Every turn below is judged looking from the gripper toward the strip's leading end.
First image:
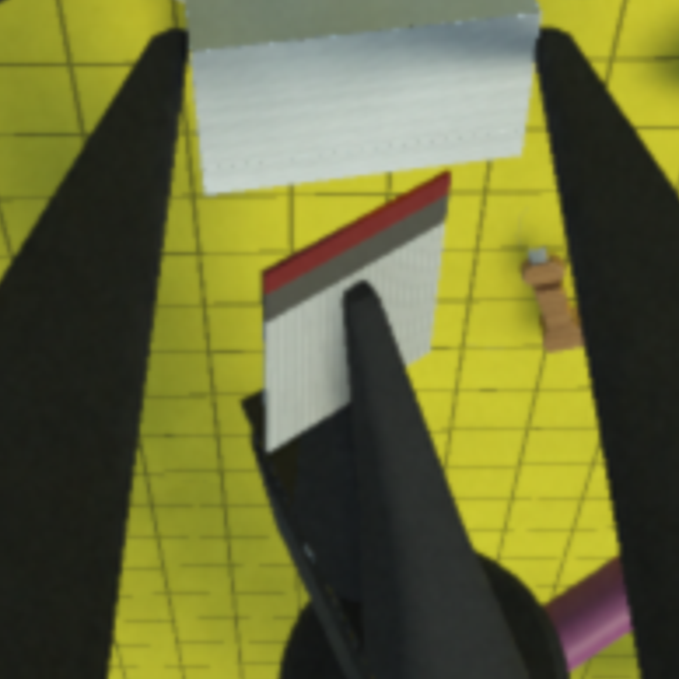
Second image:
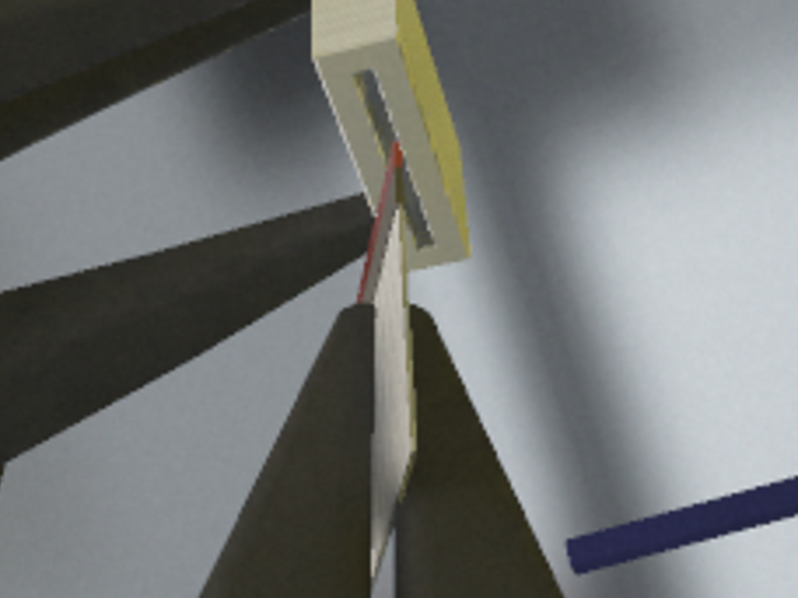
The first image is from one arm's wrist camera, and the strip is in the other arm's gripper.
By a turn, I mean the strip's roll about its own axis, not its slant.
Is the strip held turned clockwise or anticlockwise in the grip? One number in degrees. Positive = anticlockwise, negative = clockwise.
-8
